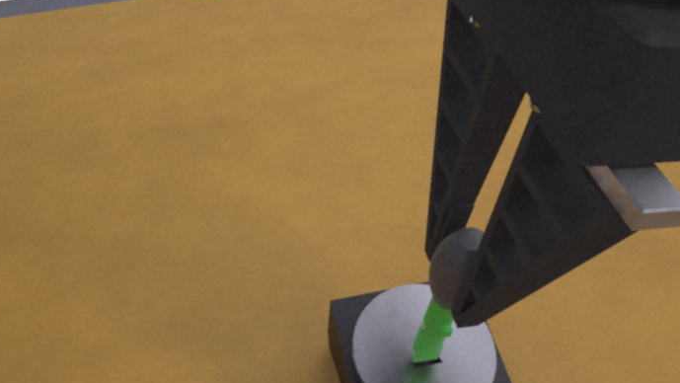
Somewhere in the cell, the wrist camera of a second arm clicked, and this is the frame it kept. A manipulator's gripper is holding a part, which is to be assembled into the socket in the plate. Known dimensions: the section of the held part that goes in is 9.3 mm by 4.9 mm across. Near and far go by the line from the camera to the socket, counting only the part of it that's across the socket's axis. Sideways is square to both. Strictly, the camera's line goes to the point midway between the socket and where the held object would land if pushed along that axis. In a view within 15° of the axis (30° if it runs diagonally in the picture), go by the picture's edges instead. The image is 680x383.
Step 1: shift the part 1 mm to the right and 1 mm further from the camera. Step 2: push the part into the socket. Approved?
No. Swing the part's rear end 3° to the left and 10° nearer to the camera, pivoting on its tip. Then make that move, and guide it straight in.
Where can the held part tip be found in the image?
x=422, y=355
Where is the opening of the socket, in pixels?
x=426, y=357
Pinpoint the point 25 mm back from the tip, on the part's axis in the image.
x=440, y=313
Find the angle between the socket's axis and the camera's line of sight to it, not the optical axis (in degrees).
25
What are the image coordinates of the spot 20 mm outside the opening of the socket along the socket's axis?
x=434, y=332
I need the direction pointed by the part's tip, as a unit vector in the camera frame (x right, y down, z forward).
[-0.16, 0.77, 0.62]
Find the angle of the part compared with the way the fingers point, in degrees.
0
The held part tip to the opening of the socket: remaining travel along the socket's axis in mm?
3 mm
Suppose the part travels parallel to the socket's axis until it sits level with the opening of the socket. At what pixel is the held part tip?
x=421, y=358
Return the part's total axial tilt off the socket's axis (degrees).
11
